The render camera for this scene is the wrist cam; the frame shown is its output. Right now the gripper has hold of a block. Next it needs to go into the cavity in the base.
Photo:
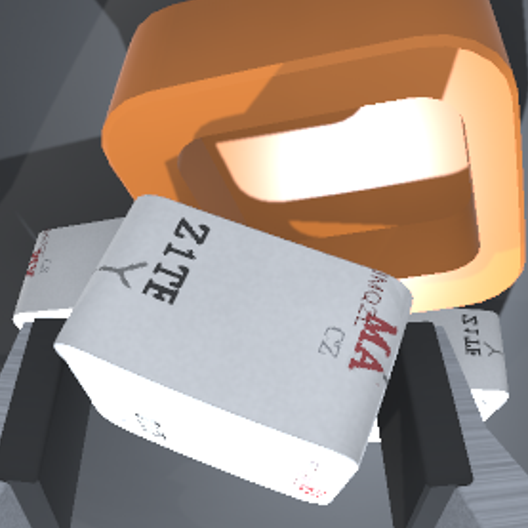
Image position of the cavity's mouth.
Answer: (340, 212)

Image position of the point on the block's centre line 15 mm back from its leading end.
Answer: (226, 390)

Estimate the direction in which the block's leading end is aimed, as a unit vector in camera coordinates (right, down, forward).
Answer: [0.37, -0.74, 0.56]

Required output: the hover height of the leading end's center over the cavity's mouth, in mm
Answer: 14.4

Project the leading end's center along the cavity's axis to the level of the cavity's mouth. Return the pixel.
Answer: (272, 222)

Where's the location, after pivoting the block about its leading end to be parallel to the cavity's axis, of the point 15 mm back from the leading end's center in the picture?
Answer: (259, 393)

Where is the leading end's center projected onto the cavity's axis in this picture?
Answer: (340, 291)

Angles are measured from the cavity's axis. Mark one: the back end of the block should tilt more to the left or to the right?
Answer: right

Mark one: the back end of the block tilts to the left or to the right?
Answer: left

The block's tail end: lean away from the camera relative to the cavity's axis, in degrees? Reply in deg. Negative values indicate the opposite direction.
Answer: +5

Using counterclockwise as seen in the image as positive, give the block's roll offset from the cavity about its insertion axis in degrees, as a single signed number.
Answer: -21

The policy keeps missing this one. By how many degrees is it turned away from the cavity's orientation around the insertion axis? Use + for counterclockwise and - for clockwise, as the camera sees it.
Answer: -21°

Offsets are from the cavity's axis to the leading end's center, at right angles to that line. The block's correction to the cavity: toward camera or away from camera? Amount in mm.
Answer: Toward camera, 3.0 mm.

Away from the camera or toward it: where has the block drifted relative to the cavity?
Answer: Away from it

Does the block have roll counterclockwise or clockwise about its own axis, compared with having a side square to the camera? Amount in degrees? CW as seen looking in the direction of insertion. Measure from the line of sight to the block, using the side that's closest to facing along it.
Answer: 8° counterclockwise

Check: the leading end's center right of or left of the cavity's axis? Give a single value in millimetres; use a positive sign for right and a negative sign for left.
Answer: -10.6

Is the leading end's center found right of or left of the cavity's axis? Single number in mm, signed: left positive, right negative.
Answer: +10.6
